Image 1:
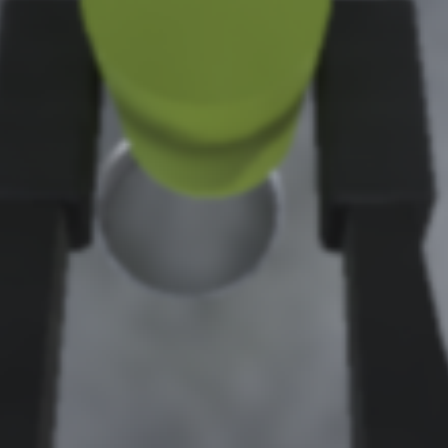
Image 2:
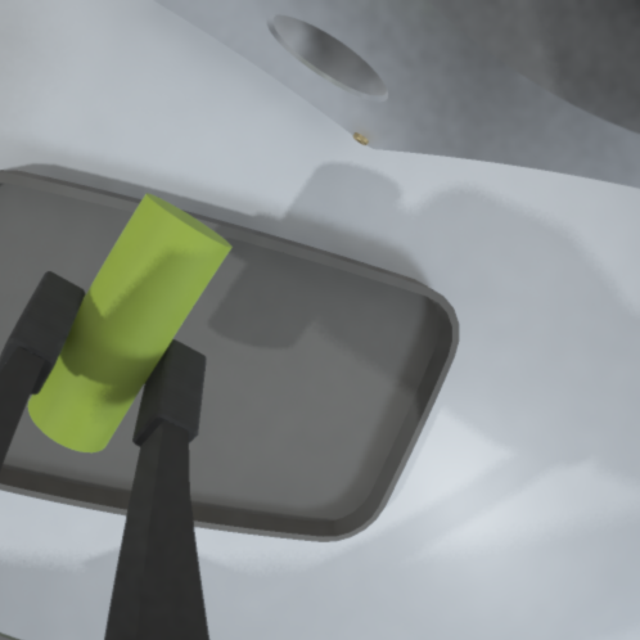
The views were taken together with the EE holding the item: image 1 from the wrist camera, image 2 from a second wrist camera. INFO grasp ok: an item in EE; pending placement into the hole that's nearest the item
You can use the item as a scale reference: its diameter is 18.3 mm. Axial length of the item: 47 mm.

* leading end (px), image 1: (210, 114)
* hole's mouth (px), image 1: (187, 208)
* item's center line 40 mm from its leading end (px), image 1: (206, 11)
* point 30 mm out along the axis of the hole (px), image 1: (181, 172)
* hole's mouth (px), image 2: (326, 59)
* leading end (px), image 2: (189, 219)
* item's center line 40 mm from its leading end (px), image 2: (83, 394)
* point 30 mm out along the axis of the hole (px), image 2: (229, 199)
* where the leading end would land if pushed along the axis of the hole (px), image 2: (304, 52)
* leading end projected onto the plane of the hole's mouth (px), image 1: (211, 169)
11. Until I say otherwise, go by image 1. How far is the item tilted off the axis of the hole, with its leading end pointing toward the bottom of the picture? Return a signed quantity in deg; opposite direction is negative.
0.0
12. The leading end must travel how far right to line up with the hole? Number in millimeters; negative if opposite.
-3
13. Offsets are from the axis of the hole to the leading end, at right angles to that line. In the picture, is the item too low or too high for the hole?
It's too high in the picture.
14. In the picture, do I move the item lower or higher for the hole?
Move it lower in the picture.
